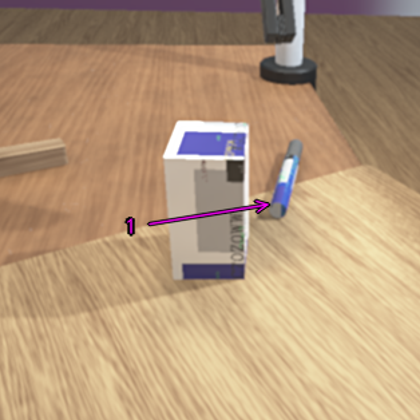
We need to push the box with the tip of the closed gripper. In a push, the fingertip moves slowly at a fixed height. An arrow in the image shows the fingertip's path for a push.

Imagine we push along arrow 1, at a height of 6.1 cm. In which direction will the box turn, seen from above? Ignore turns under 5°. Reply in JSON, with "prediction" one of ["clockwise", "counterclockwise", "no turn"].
{"prediction": "counterclockwise"}
